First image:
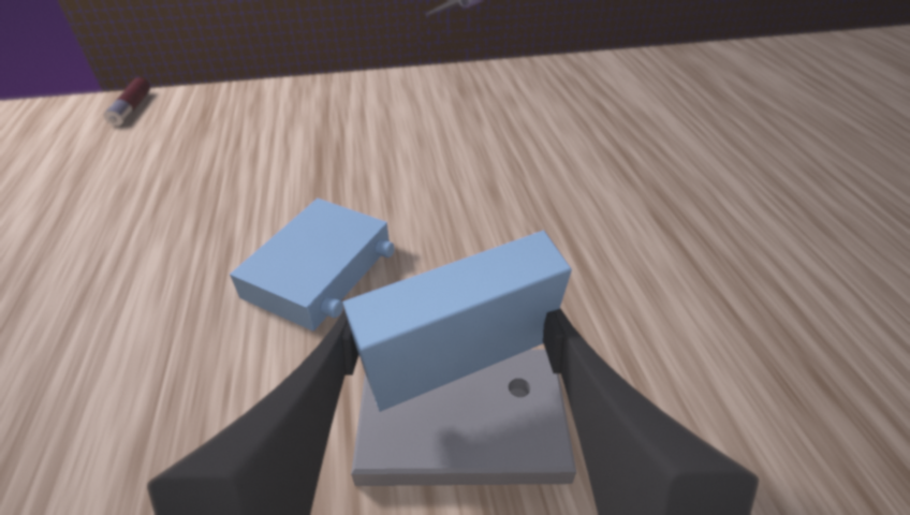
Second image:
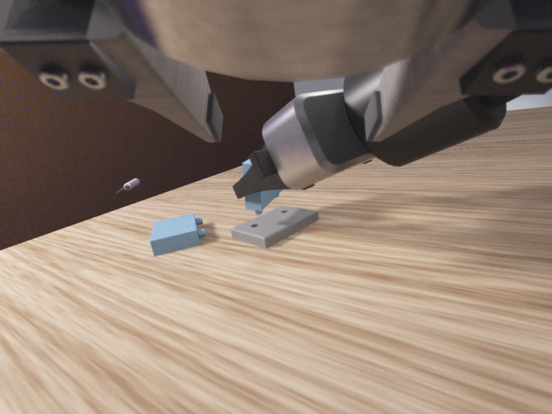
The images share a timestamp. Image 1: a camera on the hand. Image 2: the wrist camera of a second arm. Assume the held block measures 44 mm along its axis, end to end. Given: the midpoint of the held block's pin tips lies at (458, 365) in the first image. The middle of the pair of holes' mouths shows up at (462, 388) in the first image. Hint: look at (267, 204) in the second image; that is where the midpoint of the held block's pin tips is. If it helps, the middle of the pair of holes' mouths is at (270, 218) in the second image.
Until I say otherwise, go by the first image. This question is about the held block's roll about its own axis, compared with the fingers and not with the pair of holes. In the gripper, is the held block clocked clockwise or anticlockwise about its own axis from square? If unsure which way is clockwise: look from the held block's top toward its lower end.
anticlockwise
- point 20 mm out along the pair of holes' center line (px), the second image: (266, 196)
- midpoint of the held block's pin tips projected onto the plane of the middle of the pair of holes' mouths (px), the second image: (269, 218)
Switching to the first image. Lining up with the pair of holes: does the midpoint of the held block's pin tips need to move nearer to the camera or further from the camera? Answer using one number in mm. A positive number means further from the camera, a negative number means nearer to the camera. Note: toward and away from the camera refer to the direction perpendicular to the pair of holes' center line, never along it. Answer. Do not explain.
0.4
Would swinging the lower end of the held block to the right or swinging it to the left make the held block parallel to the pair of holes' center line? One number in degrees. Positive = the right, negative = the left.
0.5
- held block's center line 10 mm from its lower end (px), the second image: (266, 193)
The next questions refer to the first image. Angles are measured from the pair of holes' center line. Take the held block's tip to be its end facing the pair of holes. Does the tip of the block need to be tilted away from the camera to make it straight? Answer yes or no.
no
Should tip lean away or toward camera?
toward
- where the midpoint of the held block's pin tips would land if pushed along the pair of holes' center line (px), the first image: (458, 389)
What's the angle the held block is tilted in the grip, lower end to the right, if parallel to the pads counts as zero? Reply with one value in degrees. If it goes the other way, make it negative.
-0.3
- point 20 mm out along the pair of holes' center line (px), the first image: (463, 351)
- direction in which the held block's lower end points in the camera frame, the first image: [-0.01, 0.60, 0.80]
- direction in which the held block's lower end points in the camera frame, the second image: [0.03, 0.91, 0.41]
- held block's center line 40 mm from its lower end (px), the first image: (459, 293)
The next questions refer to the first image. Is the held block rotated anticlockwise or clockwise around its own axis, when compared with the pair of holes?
anticlockwise
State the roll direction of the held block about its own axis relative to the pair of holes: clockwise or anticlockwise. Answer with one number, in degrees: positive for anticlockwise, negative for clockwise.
23.6
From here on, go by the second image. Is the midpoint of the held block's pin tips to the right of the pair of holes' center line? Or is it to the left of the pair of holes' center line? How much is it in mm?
left, 0.8 mm
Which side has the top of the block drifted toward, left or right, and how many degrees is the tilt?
Right, 6.4°
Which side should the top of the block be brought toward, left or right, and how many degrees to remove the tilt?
Left, 6.4°
